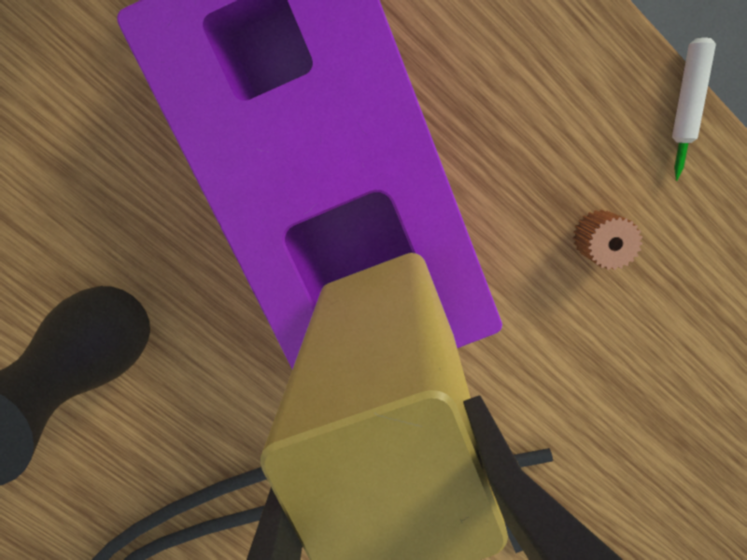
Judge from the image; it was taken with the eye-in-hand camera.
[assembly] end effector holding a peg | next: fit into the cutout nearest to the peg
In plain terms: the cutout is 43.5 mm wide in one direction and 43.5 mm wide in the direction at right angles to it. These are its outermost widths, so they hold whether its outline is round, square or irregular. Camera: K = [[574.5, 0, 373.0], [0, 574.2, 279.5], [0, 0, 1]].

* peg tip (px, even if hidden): (387, 316)
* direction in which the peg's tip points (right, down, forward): [0.03, -0.30, 0.95]

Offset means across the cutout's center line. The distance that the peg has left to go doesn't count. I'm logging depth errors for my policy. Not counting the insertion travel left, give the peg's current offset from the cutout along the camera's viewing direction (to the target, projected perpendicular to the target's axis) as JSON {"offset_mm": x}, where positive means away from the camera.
{"offset_mm": 19.9}

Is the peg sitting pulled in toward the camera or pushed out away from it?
Pushed out away from the camera, 19.9 mm.
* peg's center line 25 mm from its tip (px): (387, 343)

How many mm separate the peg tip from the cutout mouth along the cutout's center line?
Can't tell exactly when looking along the axis: probably 0 to 13 mm. A side view would help.
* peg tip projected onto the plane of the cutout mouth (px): (387, 310)

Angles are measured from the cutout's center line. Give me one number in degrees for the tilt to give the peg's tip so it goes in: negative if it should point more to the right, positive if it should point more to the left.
+2°

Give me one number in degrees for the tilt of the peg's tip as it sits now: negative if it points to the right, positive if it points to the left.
-2°

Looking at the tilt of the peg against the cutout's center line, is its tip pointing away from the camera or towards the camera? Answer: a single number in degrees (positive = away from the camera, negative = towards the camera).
-1

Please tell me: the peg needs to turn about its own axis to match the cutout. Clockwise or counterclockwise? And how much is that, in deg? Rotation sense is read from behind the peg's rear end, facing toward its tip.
1° counterclockwise

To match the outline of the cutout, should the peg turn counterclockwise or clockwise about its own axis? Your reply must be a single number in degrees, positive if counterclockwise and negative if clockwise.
+1
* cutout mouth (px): (354, 261)
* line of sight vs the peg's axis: 21°
